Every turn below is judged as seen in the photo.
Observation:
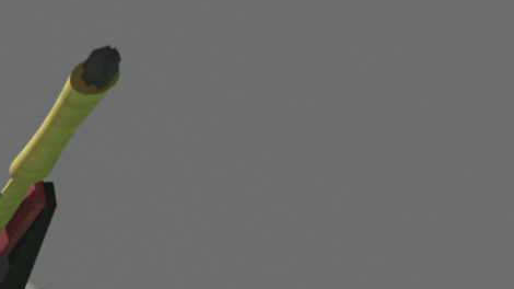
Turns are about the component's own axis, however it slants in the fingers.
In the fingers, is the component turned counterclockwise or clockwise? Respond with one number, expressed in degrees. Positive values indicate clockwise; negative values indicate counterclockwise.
-27
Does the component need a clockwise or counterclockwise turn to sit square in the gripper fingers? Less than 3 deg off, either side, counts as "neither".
Clockwise
